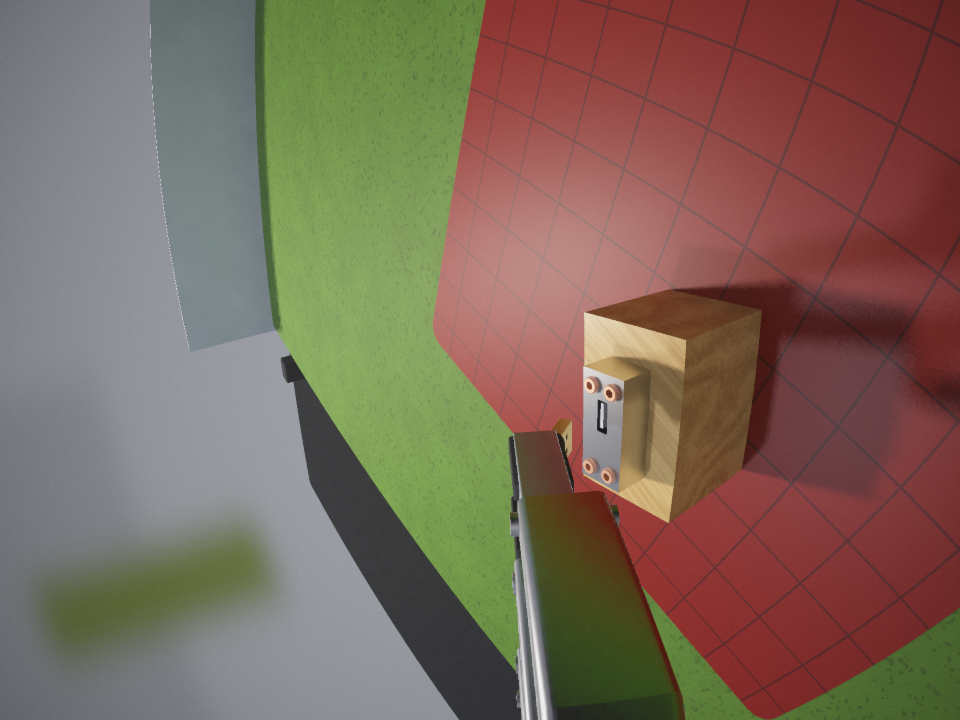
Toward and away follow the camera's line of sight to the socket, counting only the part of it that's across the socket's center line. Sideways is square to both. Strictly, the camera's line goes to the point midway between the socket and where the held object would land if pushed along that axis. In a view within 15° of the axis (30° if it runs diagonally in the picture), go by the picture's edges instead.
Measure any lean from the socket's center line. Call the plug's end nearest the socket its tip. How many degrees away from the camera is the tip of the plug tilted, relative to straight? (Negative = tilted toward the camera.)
23°

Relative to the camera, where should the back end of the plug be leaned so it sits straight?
Away from the camera

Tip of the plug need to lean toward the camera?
Yes

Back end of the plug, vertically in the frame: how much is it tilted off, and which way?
18°, down

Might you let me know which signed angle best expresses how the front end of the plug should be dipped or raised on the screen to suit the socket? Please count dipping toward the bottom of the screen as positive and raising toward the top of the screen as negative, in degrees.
+18°

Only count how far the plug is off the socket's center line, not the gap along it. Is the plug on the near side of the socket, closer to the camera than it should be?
No

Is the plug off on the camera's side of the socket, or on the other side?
the other side

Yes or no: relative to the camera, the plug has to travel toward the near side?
Yes
